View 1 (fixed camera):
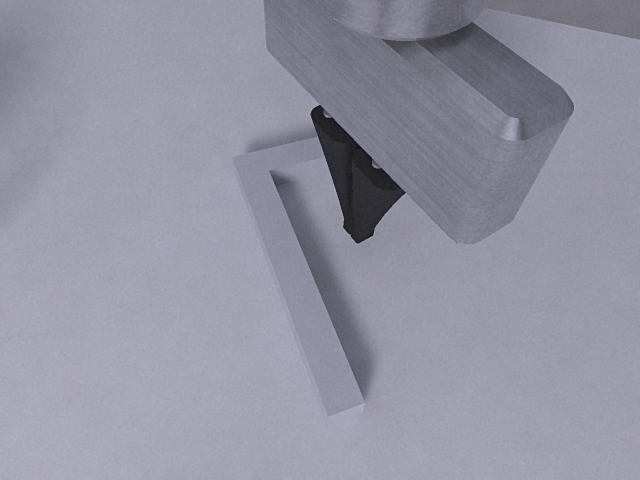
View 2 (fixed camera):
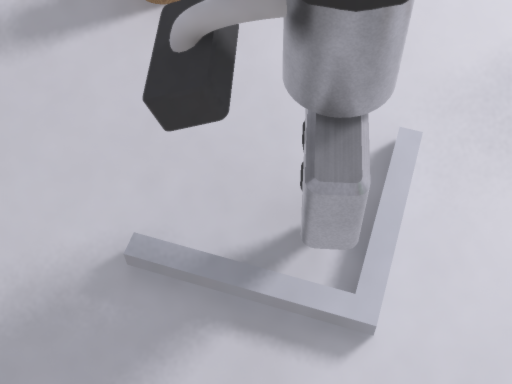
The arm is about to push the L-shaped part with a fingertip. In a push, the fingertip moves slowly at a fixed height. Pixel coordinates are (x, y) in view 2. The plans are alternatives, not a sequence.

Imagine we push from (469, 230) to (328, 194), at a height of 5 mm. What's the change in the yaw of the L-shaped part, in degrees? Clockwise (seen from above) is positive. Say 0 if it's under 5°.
-25

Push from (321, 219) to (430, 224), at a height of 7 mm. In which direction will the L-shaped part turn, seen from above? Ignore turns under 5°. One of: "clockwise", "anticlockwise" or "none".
clockwise

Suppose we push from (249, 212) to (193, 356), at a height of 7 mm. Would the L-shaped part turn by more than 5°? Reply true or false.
true

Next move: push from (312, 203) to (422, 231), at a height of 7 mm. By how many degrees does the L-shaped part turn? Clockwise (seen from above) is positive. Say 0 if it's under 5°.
11

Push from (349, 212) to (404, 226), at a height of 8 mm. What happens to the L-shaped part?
It slides, and turns clockwise by about 10° (seen from above).

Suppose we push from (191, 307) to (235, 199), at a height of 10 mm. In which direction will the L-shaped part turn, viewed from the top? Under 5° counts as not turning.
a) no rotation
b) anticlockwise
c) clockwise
c

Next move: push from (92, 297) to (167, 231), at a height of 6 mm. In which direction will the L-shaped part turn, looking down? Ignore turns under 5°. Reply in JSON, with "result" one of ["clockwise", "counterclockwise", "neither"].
{"result": "clockwise"}
